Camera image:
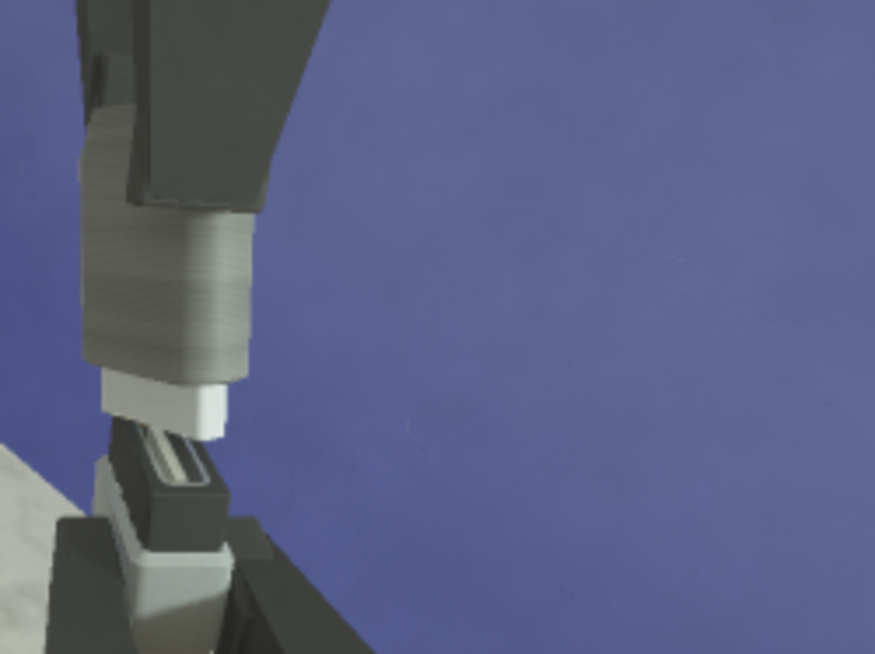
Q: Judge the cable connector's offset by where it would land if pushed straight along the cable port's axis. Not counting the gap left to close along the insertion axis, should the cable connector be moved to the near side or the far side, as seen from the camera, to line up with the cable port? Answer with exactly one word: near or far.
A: near

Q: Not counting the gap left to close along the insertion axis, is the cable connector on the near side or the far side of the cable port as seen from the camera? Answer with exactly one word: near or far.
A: far

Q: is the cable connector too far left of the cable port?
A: yes

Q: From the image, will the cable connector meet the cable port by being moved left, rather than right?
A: No

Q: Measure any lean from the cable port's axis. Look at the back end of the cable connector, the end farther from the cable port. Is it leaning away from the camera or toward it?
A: Away

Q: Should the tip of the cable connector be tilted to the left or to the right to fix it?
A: The tip should be tilted to the left.

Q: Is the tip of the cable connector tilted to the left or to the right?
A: The tip is tilted to the right.
